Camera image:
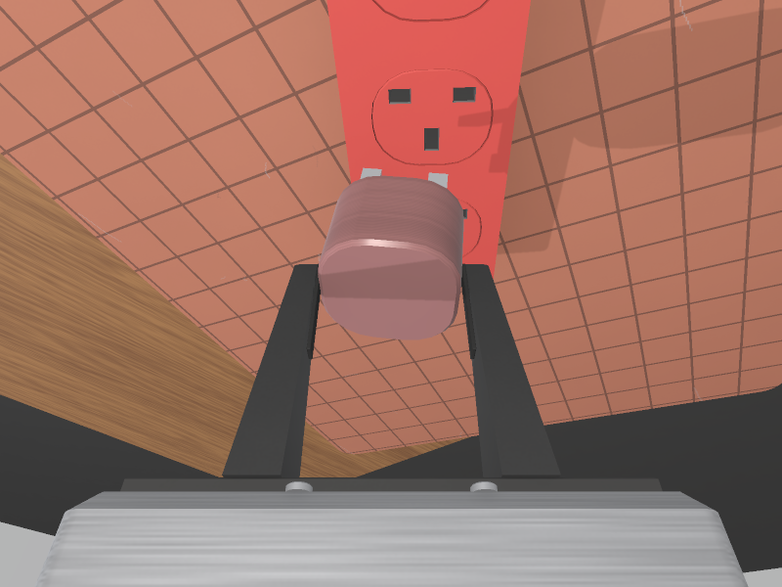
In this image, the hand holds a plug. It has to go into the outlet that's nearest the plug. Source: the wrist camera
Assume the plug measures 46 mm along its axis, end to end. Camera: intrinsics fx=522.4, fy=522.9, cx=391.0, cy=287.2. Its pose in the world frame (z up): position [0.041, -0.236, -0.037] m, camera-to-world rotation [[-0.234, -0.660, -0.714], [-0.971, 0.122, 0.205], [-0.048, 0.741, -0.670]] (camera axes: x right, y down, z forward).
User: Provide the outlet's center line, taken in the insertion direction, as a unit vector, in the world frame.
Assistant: [0.00, 0.00, -1.00]
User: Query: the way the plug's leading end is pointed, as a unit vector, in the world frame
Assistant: [-0.01, -0.07, -1.00]
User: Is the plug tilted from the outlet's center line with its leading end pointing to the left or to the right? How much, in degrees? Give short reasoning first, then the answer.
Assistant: Leading end at (404, 197)
30 mm back along its center line: (394, 258)
If it were straight, that would be at (401, 258)
The difference has a component of 7.1 px to the left
At about 3.22 px/mm, that's 7.1 / 3.22 = 2.2 mm
Its tail end leans asin(2.2 / 30) = 4° that way, so its leading end points to the right
So: 4 degrees right
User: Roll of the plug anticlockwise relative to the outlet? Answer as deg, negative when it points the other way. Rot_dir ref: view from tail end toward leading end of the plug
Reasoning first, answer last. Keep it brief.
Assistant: Across its leading end, its midline runs from (364, 194) to (445, 200)
Matched to the outlet, that would run from (364, 196) to (445, 199)
So it's rolled about 3° clockwise
So: -3
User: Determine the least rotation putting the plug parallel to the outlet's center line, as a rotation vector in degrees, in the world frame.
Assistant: [4, -1, 0]
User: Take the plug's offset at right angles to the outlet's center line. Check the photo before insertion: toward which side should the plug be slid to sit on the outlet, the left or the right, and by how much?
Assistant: The right, 8.9 mm
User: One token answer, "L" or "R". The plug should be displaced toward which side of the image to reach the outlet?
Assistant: R
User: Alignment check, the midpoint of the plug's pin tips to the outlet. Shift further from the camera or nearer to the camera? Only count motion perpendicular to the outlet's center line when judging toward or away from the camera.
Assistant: nearer
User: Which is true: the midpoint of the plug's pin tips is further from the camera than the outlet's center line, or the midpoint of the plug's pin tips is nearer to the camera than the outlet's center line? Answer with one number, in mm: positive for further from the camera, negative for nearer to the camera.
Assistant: 15.9
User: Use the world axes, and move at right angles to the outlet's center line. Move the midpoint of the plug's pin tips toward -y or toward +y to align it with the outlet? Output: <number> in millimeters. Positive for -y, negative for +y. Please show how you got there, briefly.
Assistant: Move to the right ≈ 8.9 mm, along [-0.22, -0.98, 0.00]
Move further from the camera ≈ -15.9 mm, along [-0.98, 0.22, 0.00]
y: 8.9 × -0.98 + -15.9 × 0.22 = -12.2 mm
So: 12.2
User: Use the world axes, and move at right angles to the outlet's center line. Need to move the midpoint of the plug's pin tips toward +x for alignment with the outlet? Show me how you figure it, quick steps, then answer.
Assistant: Move to the right ≈ 8.9 mm, along [-0.22, -0.98, 0.00]
Move further from the camera ≈ -15.9 mm, along [-0.98, 0.22, 0.00]
x: 8.9 × -0.22 + -15.9 × -0.98 = 13.6 mm
So: yes
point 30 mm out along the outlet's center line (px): (432, 170)
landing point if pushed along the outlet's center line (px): (406, 158)
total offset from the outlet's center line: 18.2 mm
